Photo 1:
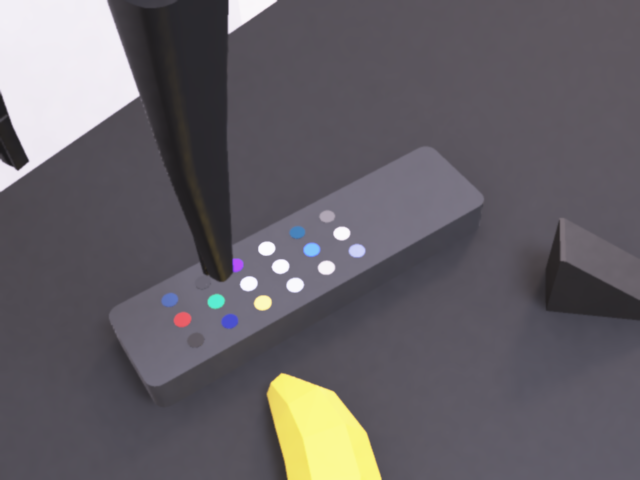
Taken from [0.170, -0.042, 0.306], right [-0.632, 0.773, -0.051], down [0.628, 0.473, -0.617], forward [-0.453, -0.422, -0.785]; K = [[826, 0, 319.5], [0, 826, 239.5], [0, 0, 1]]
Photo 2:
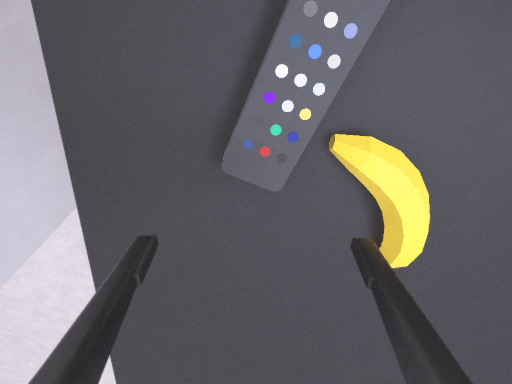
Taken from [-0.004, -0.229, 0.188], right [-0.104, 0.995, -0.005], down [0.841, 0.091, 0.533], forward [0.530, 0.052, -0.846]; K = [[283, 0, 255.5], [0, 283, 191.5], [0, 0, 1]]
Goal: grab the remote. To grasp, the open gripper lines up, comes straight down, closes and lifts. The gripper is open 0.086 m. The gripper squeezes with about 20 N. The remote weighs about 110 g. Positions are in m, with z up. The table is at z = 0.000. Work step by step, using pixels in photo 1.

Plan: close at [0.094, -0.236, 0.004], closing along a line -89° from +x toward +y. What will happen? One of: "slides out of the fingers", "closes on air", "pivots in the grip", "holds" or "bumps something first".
Open fingertips: [51, 300] and [188, 404]
Their height above the table: 0.004 m
Way in: clear.
The fingers overlap it by 0.014 m from their tips.
They meet a corner or a slope.
That's too steep for friction to hold.
Answer: slides out of the fingers
